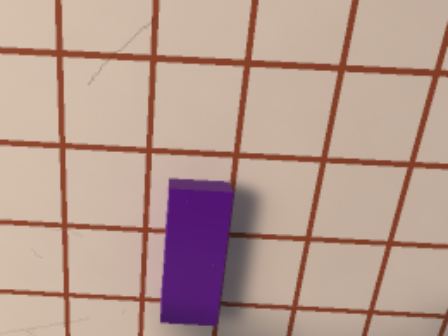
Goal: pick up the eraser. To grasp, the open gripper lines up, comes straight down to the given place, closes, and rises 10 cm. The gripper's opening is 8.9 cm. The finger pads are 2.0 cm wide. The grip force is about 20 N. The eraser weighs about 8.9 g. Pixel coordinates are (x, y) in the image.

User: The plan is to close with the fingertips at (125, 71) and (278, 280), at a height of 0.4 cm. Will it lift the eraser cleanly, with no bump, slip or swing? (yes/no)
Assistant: no
